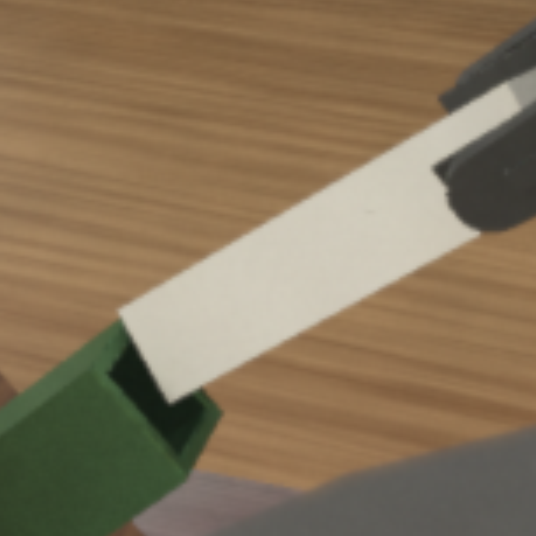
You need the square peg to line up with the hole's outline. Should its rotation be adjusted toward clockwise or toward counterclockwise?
It should be adjusted toward counterclockwise.
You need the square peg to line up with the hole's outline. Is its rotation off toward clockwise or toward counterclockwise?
It's off toward clockwise.
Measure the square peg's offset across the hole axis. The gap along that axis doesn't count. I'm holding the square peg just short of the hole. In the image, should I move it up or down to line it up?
down
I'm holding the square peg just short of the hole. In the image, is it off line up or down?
up
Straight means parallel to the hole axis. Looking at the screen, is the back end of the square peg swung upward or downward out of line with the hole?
downward
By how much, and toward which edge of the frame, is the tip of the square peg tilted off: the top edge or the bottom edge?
6° toward the top edge
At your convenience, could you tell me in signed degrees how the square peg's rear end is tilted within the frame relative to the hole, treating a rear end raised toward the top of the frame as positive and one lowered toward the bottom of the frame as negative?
-6°
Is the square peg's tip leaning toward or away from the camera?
It's leaning away from the camera.
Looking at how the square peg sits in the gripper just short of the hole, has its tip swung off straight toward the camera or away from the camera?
Its tip has swung 6° away from the camera.
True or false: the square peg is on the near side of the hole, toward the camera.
False
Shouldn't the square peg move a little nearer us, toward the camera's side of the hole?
Yes
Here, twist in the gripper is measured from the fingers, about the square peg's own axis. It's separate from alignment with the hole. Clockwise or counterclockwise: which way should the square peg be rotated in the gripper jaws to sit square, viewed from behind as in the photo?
Counterclockwise
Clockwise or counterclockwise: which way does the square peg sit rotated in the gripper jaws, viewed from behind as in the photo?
Clockwise
